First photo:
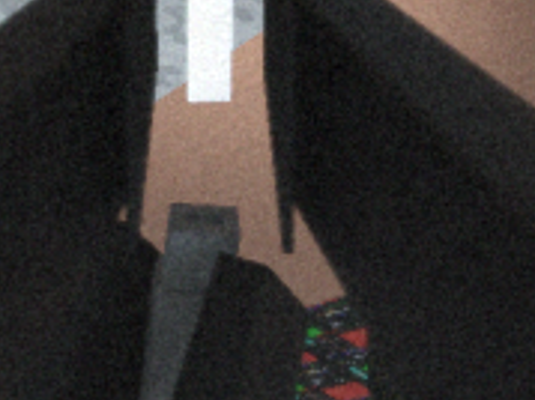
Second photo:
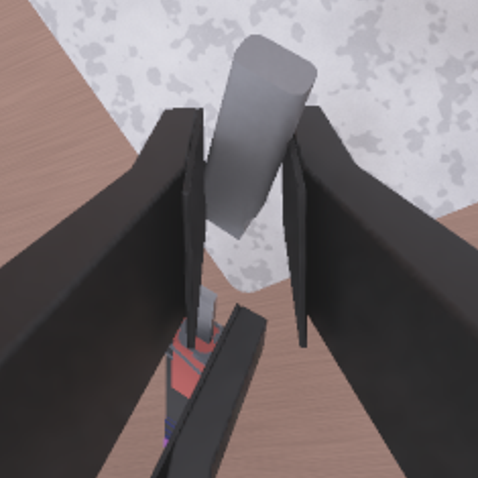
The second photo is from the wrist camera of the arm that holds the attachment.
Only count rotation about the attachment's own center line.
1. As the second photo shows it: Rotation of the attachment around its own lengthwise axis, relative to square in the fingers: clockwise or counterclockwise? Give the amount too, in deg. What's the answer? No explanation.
clockwise, 31.0°
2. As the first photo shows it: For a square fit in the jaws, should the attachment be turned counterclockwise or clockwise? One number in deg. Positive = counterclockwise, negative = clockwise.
-31.0
